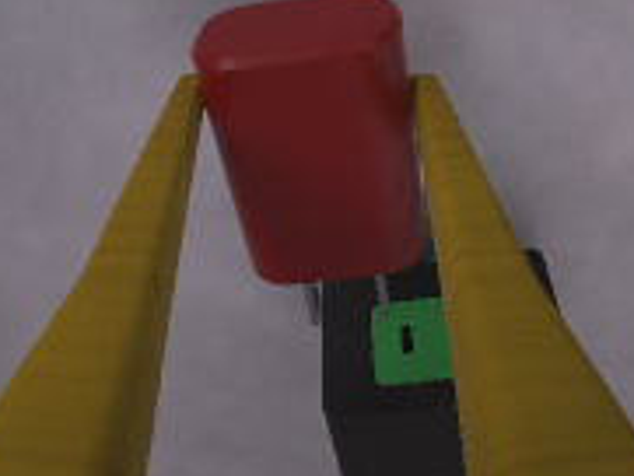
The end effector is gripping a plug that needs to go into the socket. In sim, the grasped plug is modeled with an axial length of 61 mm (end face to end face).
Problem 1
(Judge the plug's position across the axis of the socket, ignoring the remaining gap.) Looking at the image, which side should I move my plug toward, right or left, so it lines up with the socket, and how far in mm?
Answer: Right, 16.0 mm

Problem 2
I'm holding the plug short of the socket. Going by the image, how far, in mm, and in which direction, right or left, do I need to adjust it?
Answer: 16.0 mm, right

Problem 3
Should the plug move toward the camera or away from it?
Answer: away

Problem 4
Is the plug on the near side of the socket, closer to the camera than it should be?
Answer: Yes
